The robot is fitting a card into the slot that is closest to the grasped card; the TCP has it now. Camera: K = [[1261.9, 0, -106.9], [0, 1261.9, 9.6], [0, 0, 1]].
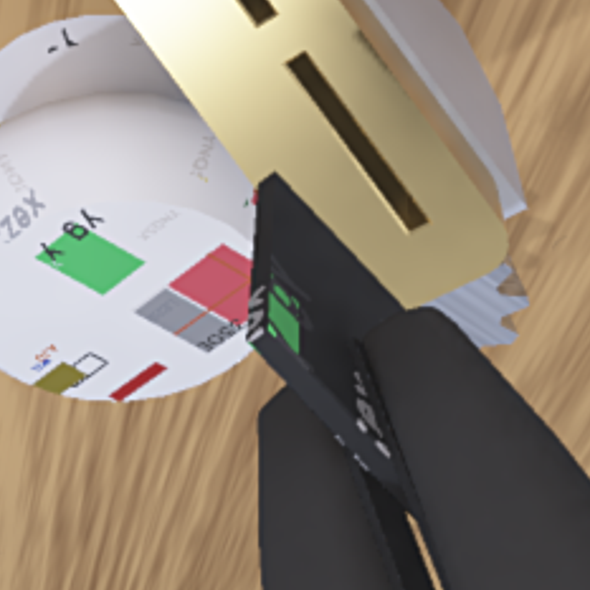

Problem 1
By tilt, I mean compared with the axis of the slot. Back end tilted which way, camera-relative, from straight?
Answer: Toward the camera.
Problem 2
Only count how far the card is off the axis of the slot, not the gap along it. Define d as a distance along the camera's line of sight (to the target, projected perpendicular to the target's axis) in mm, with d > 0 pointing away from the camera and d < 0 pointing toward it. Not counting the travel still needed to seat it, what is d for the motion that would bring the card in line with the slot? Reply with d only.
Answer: -0.8
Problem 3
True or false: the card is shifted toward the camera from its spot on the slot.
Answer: False
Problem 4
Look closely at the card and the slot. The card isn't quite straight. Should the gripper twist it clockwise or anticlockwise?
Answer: clockwise
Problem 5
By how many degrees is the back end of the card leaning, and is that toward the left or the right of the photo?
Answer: 3°, toward the right.
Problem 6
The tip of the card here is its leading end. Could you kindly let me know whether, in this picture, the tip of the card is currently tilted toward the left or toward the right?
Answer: The tip is tilted toward the left.
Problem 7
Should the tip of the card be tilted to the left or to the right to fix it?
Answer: The tip should be tilted to the right.
